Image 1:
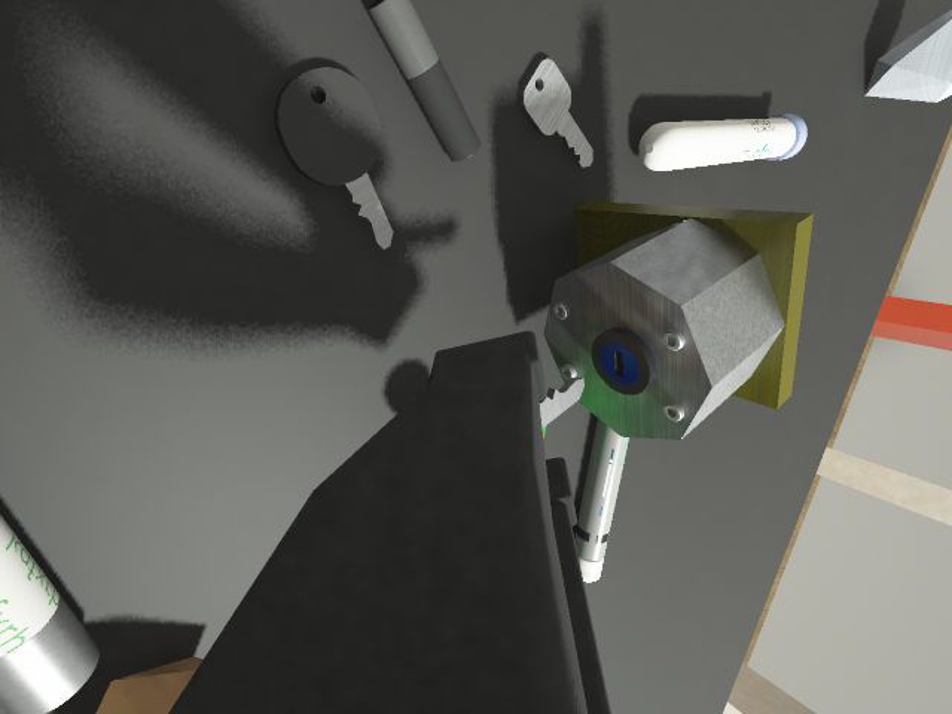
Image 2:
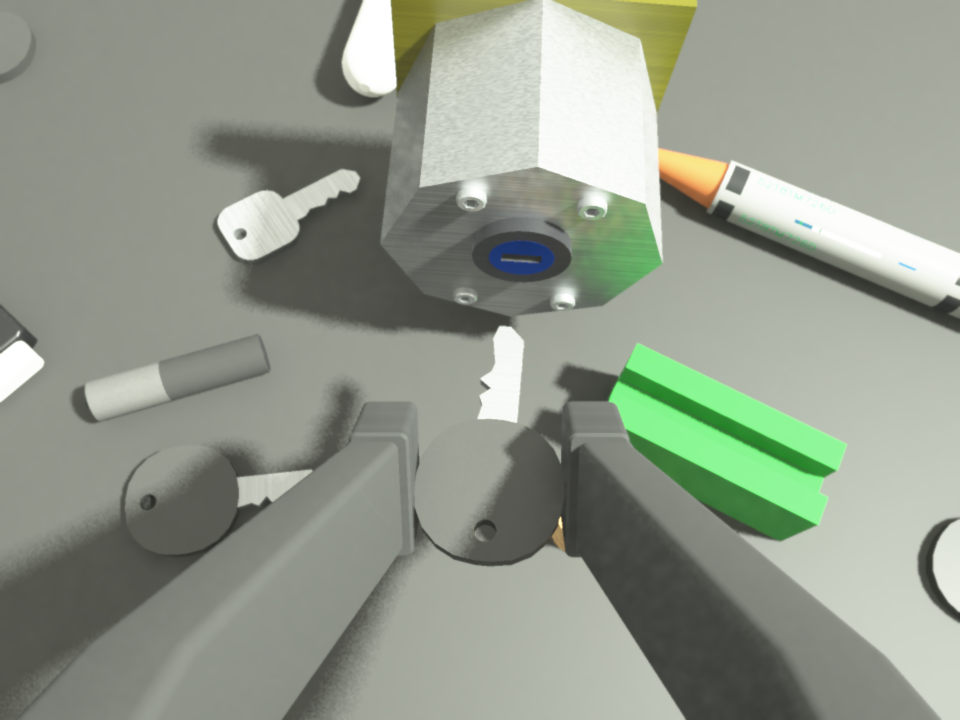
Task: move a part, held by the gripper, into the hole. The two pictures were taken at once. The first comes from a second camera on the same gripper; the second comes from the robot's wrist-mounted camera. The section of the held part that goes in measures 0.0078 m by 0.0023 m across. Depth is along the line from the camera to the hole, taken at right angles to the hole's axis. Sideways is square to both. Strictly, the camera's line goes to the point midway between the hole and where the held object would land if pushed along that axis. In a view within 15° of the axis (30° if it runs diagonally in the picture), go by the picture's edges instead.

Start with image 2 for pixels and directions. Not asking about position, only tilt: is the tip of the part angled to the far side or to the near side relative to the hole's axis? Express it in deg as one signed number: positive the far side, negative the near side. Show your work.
If it were straight, the part would be seen about 65° from end-on
It's seen about 59° from end-on
Its tail end leans 65 - 59 = 6° to the near side, so its tip points to the far side
Answer: 6

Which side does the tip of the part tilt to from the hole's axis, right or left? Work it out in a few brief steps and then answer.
Tip at (505, 329)
30 mm back along its center line: (491, 467)
If it were straight, that would be at (498, 473)
The difference has a component of 7.3 px left
At about 5.36 px/mm, that's 7.3 / 5.36 = 1.4 mm
Its tail end leans asin(1.4 / 30) = 3° that way, so its tip points right
Answer: Right

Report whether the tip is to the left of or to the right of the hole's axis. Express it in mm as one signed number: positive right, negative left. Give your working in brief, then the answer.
Tip at (505, 329), hole at (521, 258)
Gap along the axis ≈ 16.8 mm
Pushed straight in, it lands at (508, 257)
Its miss has a component of 13.1 px left
Scale that way ≈ 4.74 px/mm
Offset = 13.1 / 4.74 = 2.8 mm
Answer: -2.8

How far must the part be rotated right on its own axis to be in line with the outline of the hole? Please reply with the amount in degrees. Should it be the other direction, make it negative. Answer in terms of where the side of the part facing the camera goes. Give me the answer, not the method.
4
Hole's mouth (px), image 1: (619, 364)
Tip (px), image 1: (580, 381)
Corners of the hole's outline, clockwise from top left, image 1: (614, 350), (622, 352), (623, 377), (615, 374)
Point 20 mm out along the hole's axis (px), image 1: (574, 395)
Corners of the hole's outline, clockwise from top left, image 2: (502, 253), (542, 256), (540, 263), (501, 260)
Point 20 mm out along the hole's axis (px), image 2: (518, 344)
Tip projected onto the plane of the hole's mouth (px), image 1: (617, 355)
